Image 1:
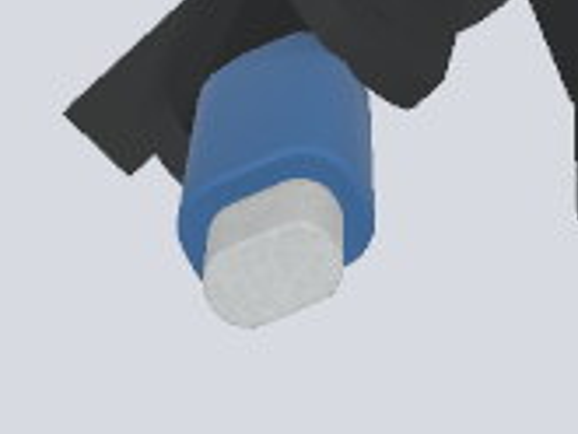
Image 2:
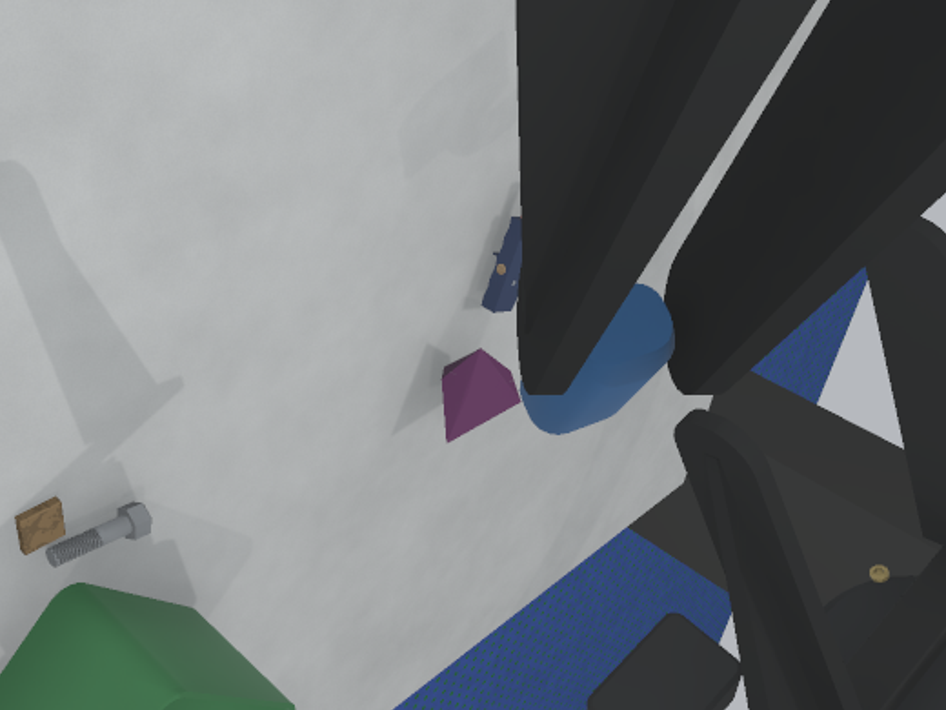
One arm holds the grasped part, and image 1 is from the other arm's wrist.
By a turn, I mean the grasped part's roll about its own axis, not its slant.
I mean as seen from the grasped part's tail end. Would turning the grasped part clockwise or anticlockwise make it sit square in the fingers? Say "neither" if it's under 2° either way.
clockwise

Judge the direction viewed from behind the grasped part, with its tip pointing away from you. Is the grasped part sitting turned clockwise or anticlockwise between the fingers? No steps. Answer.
anticlockwise

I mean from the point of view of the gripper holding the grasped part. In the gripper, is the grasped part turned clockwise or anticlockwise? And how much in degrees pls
20° anticlockwise

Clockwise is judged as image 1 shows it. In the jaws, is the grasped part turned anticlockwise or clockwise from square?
clockwise

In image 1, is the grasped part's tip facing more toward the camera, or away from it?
toward
